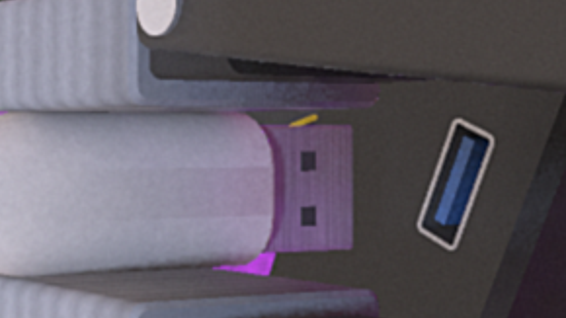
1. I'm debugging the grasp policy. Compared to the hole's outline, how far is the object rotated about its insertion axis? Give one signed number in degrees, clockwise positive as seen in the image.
-23.5°
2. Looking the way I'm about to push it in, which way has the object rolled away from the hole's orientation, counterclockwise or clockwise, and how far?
Counterclockwise, 23.5°.
